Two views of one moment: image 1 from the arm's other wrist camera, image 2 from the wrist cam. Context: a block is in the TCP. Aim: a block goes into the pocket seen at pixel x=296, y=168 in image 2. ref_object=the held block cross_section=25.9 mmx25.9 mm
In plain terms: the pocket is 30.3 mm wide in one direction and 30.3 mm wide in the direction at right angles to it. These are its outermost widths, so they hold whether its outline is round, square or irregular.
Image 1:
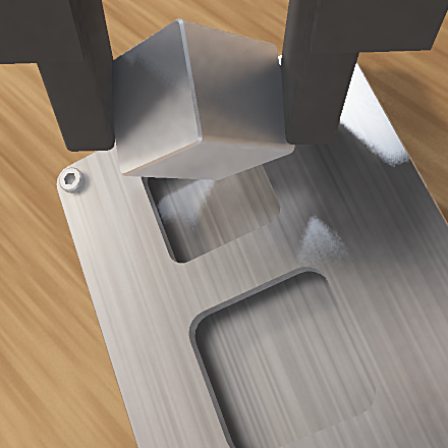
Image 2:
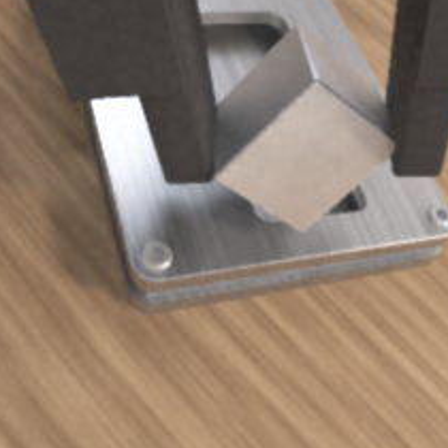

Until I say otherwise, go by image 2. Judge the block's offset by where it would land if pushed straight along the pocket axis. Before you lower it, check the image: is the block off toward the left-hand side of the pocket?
Yes
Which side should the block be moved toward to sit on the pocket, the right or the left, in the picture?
right
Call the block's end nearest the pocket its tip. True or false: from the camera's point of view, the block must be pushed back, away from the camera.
True
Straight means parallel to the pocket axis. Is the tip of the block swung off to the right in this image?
No.
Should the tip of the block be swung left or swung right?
It should be swung right.
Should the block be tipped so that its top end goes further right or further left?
left
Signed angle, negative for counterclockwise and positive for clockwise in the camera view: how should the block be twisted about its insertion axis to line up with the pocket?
-18°
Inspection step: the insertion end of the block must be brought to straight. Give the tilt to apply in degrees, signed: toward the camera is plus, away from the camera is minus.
-22°
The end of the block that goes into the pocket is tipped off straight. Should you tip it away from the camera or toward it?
away
